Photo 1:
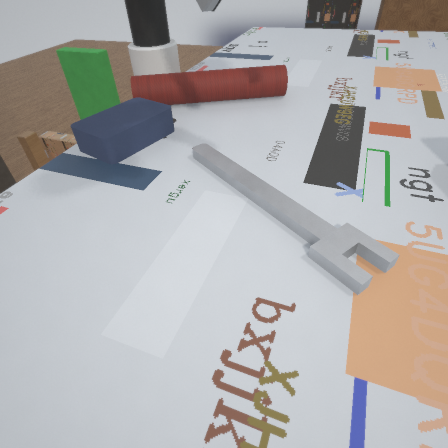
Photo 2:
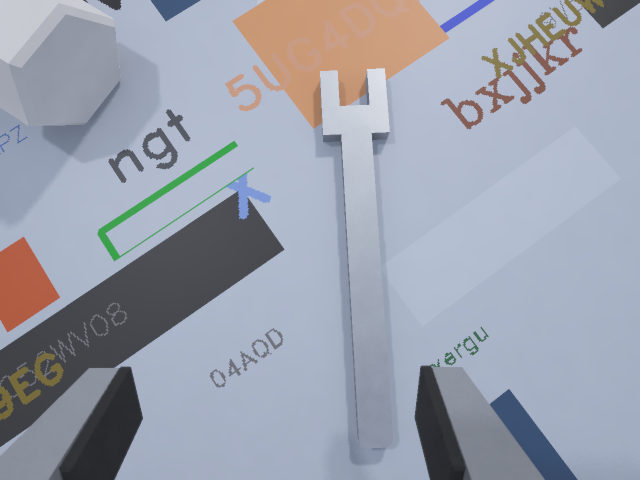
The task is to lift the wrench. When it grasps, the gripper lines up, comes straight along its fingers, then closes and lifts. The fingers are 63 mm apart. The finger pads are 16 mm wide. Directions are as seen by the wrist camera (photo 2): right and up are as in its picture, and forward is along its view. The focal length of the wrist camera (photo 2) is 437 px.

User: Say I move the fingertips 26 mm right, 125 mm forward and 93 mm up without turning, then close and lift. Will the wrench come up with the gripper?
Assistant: No.
